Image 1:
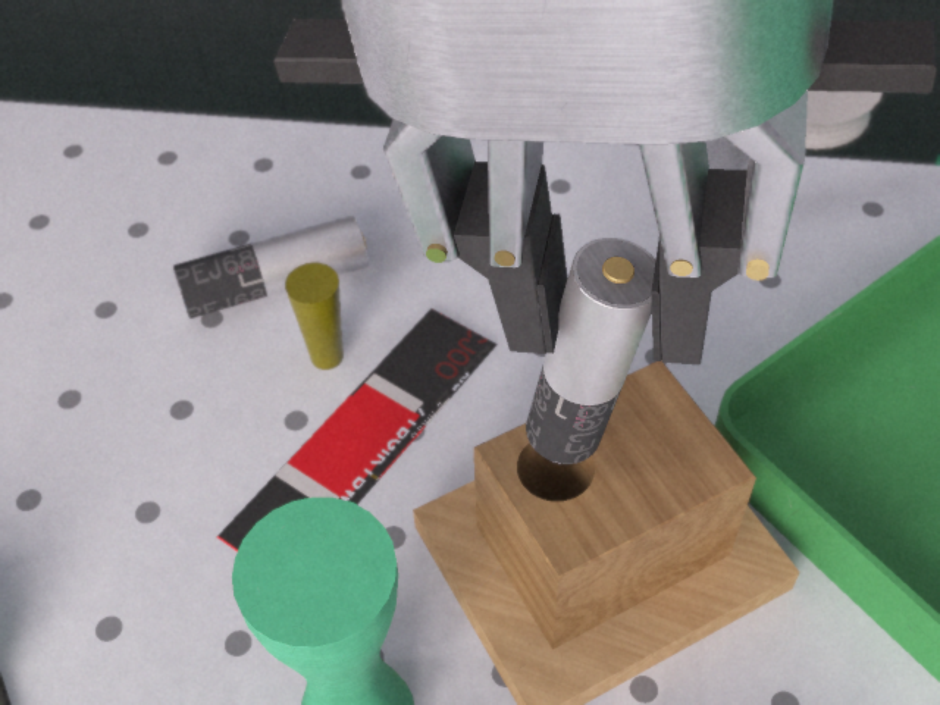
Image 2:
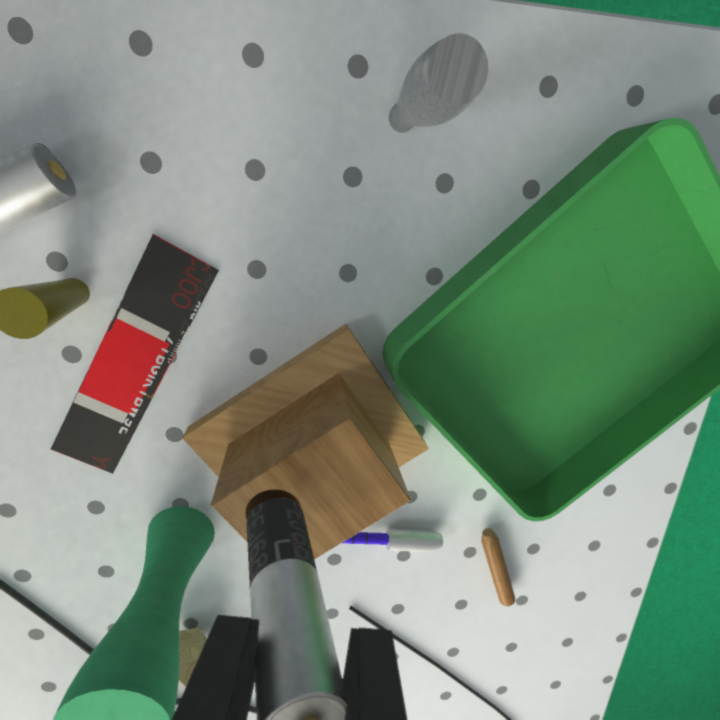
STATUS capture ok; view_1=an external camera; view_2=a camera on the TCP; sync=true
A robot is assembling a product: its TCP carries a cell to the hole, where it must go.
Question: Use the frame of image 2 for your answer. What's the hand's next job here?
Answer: Tilt the cell's back end 8.0° left, pivoting on its tip. Shift the cell 0.9 mm left and 5.0 mm away from the camera. Then guide it straight in.
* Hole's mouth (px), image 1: [555, 467]
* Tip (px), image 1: [563, 431]
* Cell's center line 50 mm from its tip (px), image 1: [599, 324]
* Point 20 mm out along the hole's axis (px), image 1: [558, 428]
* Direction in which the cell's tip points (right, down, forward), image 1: [-0.11, 0.57, 0.81]
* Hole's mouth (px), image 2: [273, 512]
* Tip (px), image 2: [275, 521]
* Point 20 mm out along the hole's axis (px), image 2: [270, 549]
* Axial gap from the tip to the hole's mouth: 11.2 mm
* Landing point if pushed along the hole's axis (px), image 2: [277, 502]
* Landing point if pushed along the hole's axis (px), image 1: [561, 453]
